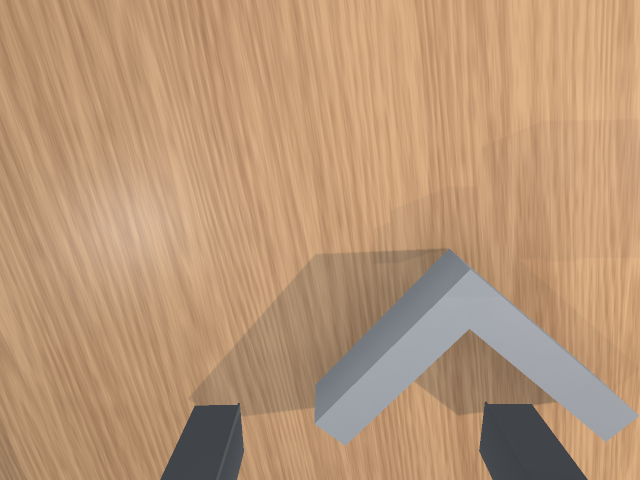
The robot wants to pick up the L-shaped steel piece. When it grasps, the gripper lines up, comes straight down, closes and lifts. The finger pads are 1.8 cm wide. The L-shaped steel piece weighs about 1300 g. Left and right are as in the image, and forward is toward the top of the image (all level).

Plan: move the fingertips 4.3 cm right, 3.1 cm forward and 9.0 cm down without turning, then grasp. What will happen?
A finger catches its edge, and pushes it aside.

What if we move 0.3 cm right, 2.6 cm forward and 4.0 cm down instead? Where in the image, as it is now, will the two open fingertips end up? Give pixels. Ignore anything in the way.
(266, 296) and (456, 294)

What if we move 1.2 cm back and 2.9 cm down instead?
(258, 398) and (450, 397)
